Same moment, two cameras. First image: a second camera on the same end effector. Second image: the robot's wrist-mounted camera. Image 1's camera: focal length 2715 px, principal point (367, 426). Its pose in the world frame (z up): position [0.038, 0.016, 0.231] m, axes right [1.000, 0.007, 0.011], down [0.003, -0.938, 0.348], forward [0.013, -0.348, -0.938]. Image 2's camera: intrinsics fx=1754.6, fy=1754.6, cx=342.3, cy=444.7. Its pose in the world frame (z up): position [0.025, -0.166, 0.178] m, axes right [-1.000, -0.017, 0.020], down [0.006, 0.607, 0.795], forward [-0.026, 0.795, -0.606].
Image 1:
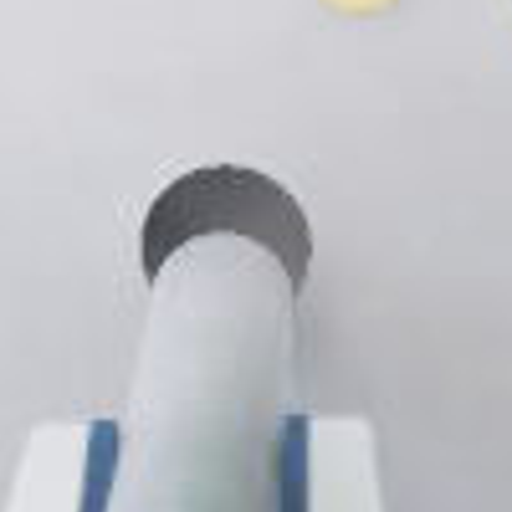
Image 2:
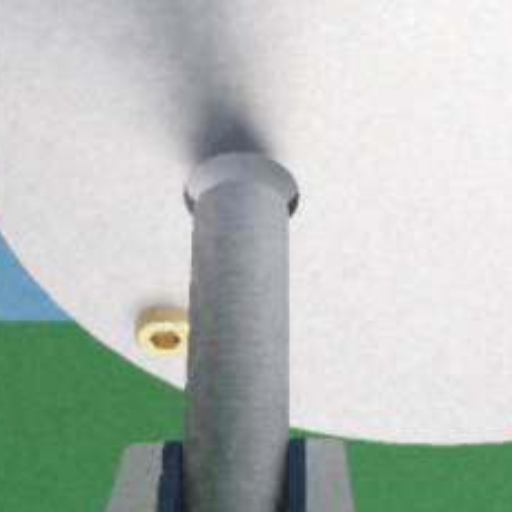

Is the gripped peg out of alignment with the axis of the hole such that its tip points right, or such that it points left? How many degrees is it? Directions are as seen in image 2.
0 degrees

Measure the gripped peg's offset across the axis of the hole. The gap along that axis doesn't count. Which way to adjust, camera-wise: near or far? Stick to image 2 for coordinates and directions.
Far.

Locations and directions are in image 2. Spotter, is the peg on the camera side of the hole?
Yes

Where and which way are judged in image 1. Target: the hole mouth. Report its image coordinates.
(226, 248)

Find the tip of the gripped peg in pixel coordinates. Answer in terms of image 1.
(223, 295)

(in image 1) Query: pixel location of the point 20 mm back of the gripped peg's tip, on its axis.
(211, 392)

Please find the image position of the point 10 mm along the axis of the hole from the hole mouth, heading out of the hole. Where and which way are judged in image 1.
(220, 291)

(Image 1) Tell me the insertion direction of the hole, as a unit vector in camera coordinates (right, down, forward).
[-0.01, -0.35, 0.94]

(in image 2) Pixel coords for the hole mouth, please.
(241, 195)

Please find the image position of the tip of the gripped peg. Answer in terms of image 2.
(241, 205)

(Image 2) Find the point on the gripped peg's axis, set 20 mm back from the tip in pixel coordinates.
(237, 357)

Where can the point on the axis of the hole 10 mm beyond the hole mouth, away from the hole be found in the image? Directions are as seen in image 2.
(240, 266)

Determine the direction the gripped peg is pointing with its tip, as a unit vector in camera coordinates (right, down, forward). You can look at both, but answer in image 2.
[-0.02, -0.79, 0.61]

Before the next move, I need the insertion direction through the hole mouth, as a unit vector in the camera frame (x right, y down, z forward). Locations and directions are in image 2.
[-0.02, -0.79, 0.61]

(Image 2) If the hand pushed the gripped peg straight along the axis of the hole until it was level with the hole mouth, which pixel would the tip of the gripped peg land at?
(241, 179)

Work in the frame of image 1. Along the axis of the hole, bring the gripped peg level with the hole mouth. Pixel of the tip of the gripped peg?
(225, 279)

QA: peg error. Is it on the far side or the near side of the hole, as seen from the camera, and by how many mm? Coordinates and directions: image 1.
Far side, 2 mm

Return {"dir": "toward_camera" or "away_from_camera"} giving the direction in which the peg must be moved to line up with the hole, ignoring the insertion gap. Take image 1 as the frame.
{"dir": "toward_camera"}
